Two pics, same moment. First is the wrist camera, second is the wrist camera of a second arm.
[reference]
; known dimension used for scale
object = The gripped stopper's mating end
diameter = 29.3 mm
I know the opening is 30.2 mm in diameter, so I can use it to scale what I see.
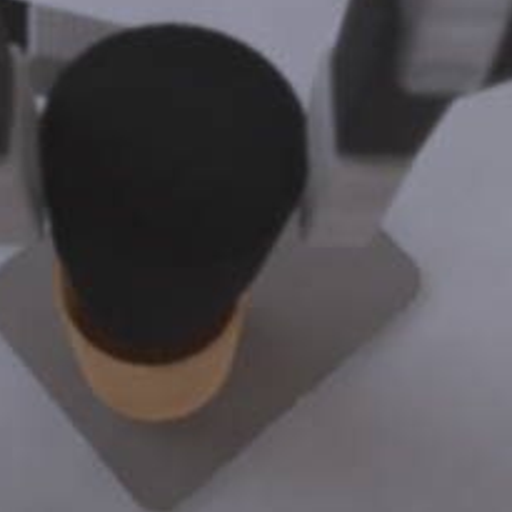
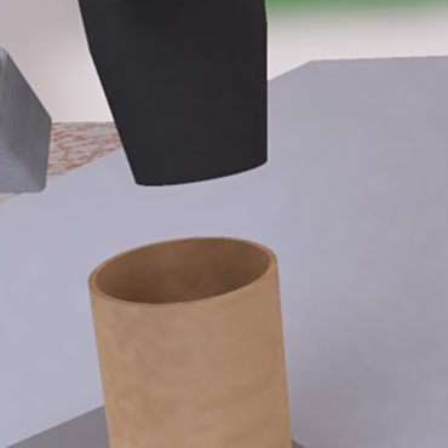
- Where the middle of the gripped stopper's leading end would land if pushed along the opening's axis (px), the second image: (210, 265)
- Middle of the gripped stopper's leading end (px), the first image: (150, 276)
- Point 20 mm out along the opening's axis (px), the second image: (171, 155)
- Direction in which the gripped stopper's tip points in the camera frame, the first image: [-0.08, 0.41, 0.91]
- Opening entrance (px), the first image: (151, 276)
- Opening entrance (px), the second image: (183, 267)
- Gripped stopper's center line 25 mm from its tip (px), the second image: (176, 21)
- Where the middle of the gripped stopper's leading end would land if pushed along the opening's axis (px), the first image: (152, 304)
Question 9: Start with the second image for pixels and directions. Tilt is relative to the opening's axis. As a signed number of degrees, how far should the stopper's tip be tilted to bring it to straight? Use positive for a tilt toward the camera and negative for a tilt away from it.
-5°
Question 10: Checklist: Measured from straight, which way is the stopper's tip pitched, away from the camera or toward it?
The tip is pitched 5° toward the camera.
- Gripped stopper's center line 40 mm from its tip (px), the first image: (172, 157)
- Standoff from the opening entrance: 17.0 mm
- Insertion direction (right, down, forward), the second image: [0.07, 0.97, 0.23]
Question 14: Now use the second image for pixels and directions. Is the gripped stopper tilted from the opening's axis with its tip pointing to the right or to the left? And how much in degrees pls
Right, 4°
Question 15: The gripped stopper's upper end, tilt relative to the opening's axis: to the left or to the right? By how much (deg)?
Left, 4°
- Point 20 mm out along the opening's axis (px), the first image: (149, 239)
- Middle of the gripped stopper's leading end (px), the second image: (201, 170)
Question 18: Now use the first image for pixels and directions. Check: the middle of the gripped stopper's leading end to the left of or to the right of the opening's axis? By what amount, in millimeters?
Right, 0.2 mm
